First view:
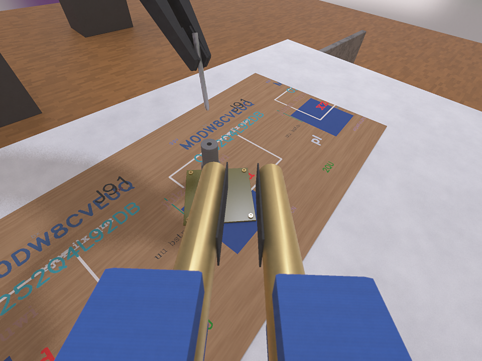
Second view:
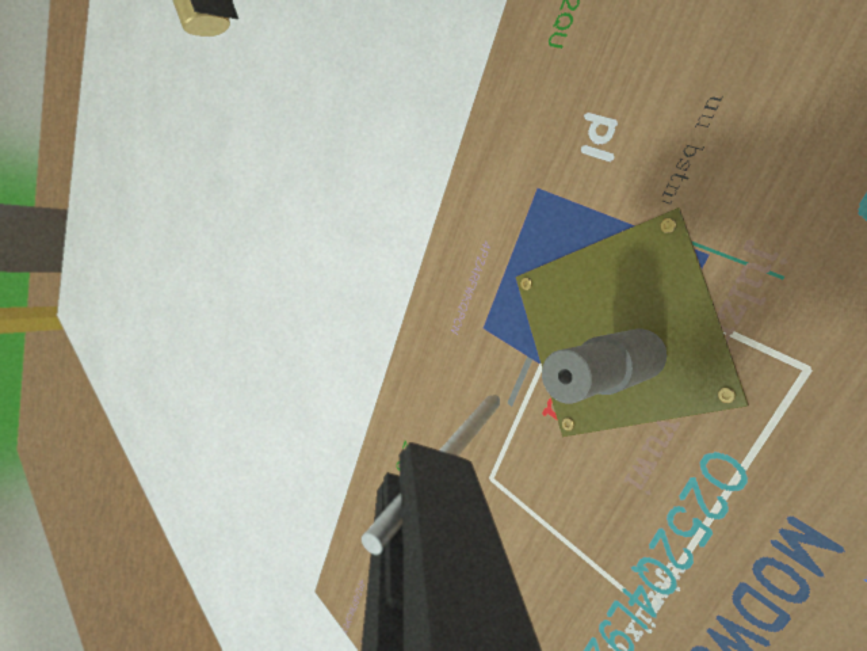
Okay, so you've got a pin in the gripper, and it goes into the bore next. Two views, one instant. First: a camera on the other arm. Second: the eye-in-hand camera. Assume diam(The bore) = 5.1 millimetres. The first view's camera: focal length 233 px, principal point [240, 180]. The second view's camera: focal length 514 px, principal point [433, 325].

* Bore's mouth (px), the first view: [209, 143]
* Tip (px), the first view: [207, 110]
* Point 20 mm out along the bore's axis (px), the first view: [208, 127]
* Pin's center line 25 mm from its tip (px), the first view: [202, 79]
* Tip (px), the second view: [495, 398]
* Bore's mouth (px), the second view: [565, 376]
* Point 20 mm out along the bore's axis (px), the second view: [533, 386]
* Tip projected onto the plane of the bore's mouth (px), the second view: [563, 378]
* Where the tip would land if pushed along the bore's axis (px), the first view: [210, 143]
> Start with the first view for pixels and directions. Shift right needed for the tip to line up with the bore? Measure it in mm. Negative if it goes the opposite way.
-1
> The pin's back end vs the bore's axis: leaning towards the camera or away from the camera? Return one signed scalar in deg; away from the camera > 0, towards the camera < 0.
18
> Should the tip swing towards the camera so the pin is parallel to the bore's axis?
No
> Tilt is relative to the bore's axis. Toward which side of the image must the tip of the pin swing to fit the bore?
Left
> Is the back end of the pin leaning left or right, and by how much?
Left, 5°
